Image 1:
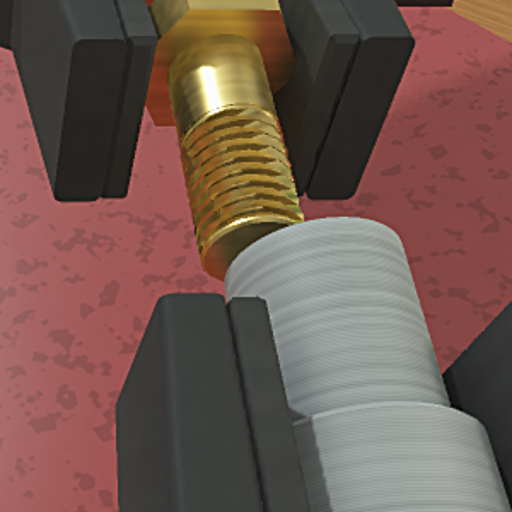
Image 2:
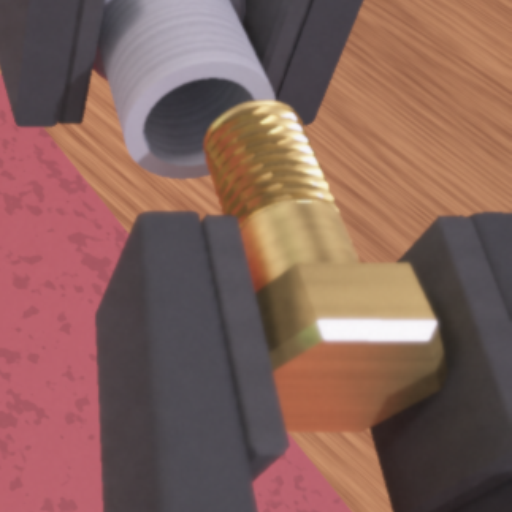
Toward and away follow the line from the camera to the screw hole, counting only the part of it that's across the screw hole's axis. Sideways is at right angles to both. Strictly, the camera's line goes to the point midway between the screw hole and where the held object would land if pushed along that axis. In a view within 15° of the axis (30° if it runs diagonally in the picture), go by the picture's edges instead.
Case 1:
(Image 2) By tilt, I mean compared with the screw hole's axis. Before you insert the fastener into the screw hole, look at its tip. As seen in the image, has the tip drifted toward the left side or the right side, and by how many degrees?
The right side, 2 degrees
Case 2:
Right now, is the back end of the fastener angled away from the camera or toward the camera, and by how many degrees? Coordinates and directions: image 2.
Away from the camera, 2 degrees
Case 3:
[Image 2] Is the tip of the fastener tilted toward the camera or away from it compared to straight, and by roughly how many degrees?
Toward the camera, 2°
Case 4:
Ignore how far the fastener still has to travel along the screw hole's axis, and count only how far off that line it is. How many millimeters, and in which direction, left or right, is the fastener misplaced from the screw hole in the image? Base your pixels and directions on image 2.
3.4 mm, right
